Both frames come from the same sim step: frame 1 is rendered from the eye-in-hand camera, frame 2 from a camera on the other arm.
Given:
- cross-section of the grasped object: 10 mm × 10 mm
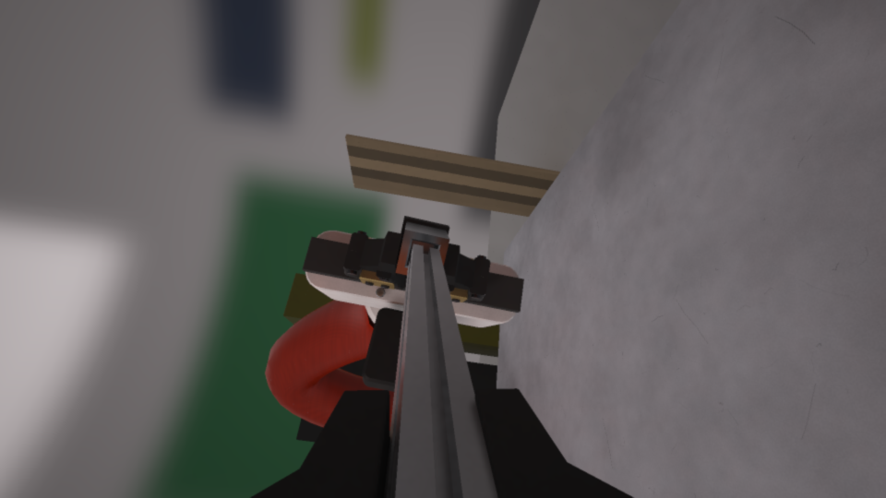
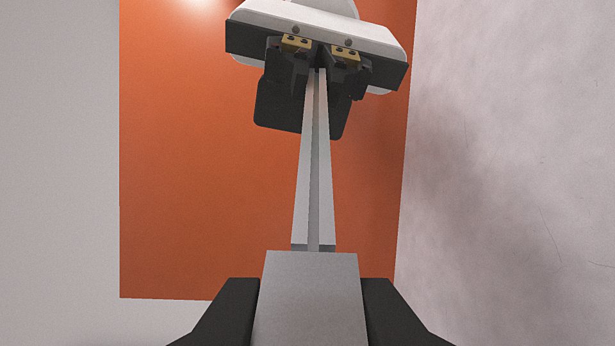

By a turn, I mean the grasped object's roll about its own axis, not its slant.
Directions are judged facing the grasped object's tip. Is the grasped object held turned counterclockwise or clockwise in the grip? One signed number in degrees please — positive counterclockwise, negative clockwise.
12
